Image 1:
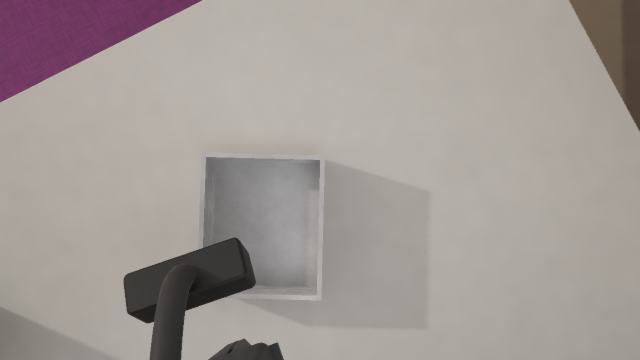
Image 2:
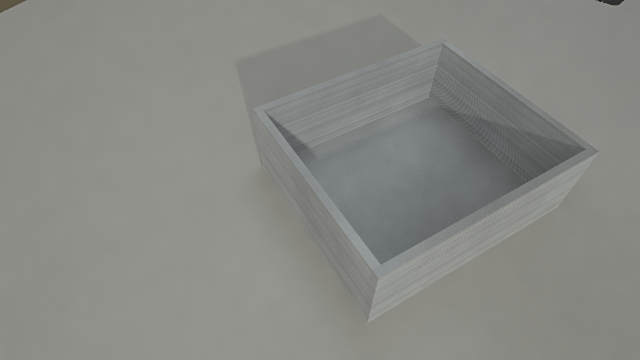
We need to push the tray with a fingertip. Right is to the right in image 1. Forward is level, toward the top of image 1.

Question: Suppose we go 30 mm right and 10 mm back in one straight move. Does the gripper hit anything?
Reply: No
